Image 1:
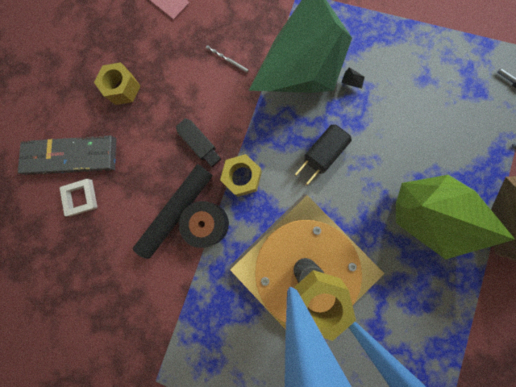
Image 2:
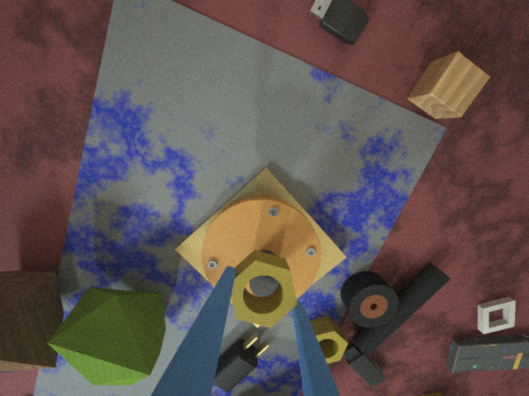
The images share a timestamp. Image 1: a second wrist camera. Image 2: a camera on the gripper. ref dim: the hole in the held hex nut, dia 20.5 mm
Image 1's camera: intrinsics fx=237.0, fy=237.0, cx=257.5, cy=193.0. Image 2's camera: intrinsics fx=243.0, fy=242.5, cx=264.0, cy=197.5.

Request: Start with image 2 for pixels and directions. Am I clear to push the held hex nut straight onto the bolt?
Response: Not yet. Tilt the held hex nut's back end 3° to the left and 6° further from the camera, pivoting on its leading end. Shift the held hex nut 2.1 mm to the right and 8.1 mm further from the camera. Then slide it straight on.
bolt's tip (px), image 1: (313, 280)
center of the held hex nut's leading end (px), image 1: (319, 297)
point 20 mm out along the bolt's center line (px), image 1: (320, 290)
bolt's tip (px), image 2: (265, 284)
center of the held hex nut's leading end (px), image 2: (261, 279)
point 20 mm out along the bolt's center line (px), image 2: (265, 306)
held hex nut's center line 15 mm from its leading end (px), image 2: (263, 292)
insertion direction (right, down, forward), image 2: [-0.01, -0.21, 0.98]
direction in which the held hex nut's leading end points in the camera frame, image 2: [-0.06, -0.11, 0.99]
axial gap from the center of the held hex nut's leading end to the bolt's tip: 7.9 mm
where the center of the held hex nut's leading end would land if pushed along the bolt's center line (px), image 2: (261, 272)
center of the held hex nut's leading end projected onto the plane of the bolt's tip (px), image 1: (316, 292)

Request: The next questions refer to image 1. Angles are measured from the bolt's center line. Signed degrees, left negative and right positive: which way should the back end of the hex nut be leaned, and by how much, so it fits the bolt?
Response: +3°

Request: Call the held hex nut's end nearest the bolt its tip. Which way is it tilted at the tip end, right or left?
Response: right
